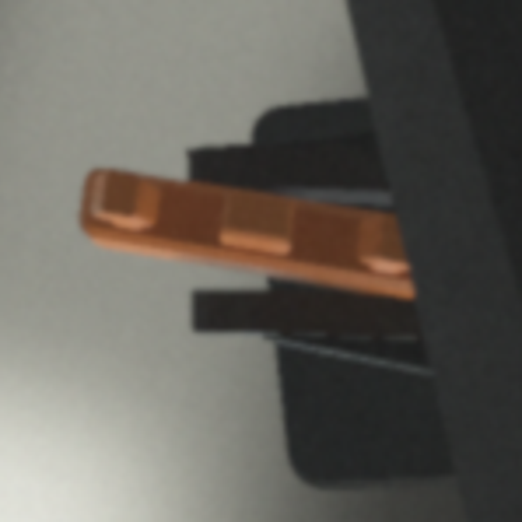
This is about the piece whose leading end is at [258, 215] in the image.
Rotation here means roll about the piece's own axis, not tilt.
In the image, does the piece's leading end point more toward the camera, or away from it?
Toward
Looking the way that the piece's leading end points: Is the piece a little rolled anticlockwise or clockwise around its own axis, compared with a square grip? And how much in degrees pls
Anticlockwise, 9 degrees
